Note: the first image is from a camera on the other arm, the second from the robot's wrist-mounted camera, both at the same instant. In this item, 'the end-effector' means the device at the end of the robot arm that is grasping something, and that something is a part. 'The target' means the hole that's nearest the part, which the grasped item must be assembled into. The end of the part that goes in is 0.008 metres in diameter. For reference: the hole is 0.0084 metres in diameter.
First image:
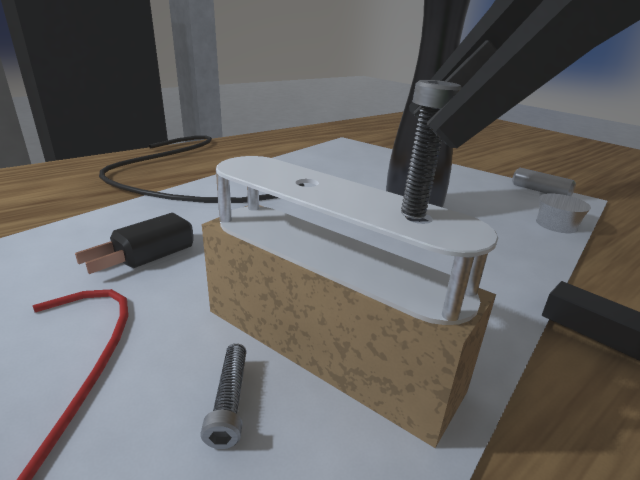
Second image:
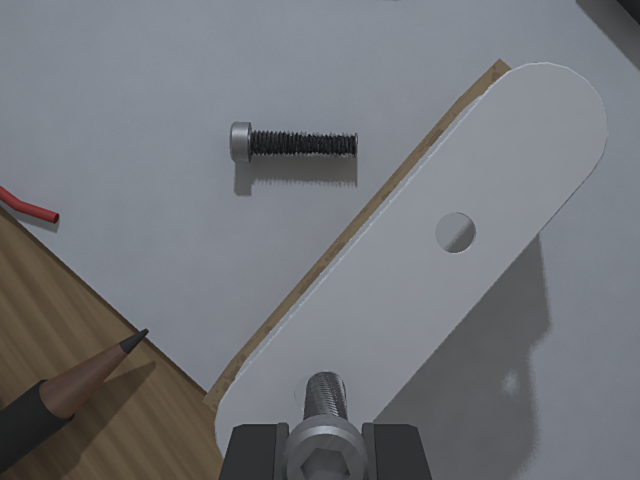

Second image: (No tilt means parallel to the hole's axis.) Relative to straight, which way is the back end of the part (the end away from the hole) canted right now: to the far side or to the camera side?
Far side

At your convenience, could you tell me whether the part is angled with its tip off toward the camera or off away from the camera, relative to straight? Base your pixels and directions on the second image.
Toward

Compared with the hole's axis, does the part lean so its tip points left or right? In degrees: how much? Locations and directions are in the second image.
right, 0.1°

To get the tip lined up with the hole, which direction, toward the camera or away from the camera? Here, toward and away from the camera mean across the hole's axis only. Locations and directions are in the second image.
away

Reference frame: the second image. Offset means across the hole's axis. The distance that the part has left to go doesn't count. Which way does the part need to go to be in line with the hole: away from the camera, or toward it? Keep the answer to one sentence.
It needs to go away from the camera.
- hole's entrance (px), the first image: (418, 217)
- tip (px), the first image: (413, 213)
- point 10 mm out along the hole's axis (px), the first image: (424, 186)
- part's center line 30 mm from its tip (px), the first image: (433, 115)
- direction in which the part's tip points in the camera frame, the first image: [-0.08, 0.88, 0.47]
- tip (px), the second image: (325, 388)
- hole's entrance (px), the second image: (314, 394)
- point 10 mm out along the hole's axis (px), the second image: (314, 409)
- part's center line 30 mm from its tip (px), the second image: (325, 447)
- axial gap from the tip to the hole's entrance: 0.3 mm
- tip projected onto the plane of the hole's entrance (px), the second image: (325, 388)
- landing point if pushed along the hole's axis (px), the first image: (412, 214)

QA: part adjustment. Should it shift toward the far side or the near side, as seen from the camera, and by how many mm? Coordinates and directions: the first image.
Near side, 1.7 mm

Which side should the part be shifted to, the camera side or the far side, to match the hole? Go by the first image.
The camera side, 1.7 mm.
